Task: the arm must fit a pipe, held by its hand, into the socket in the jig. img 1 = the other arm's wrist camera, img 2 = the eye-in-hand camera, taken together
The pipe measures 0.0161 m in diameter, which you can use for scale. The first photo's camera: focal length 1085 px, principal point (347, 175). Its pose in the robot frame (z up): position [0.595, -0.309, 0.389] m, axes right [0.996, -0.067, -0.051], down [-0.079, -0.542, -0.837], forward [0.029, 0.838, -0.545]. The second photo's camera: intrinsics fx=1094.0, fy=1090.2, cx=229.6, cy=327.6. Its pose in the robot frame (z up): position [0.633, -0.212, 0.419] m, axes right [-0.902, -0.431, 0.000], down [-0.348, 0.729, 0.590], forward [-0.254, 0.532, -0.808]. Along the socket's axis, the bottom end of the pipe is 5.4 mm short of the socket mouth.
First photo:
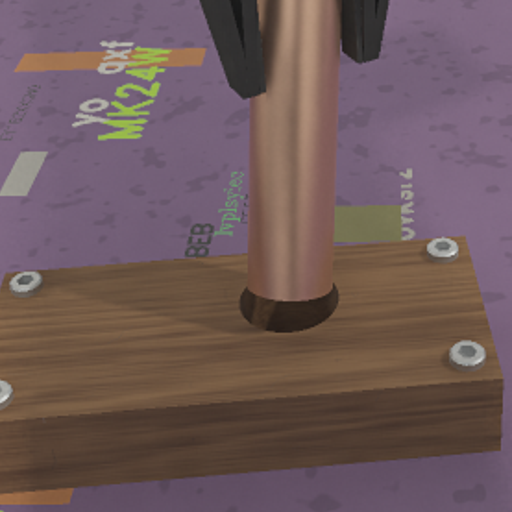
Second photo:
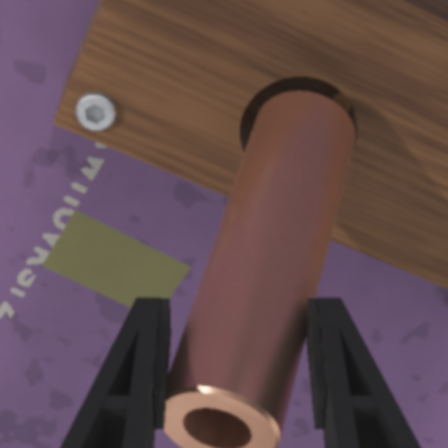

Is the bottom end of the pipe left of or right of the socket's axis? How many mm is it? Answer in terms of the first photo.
Right, 0.4 mm
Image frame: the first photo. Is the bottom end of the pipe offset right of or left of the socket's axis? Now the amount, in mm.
Right, 0.4 mm
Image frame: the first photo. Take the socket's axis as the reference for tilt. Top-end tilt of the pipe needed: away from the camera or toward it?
The top end needs tilting 18° toward the camera.
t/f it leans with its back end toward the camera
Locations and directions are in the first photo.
false
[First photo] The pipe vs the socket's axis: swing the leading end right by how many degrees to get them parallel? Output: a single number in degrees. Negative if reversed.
7
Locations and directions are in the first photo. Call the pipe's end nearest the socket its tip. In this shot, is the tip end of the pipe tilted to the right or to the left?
It's tilted to the left.
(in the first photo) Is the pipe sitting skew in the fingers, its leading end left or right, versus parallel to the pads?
Left
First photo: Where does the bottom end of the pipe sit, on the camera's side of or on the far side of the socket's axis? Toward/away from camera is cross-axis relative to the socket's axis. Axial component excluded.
Camera's side
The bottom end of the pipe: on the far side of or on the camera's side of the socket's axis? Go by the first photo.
Camera's side
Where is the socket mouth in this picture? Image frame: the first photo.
(289, 299)
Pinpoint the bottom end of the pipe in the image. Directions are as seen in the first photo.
(289, 285)
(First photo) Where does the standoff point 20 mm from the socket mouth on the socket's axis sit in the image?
(280, 215)
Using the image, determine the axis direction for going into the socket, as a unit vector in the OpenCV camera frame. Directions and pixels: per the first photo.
[0.05, 0.84, 0.54]
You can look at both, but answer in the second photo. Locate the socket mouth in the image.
(298, 131)
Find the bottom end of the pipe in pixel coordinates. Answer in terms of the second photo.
(305, 132)
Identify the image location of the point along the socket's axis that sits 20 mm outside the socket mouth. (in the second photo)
(305, 191)
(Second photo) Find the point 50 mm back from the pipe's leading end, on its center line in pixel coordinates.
(232, 376)
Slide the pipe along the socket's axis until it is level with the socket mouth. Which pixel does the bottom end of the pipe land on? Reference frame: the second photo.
(303, 117)
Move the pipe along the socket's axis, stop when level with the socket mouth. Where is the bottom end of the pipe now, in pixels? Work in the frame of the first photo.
(292, 308)
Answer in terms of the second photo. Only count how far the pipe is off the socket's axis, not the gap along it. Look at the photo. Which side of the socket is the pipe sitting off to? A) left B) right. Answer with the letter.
B
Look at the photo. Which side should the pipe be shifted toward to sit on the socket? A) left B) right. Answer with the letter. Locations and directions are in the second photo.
A
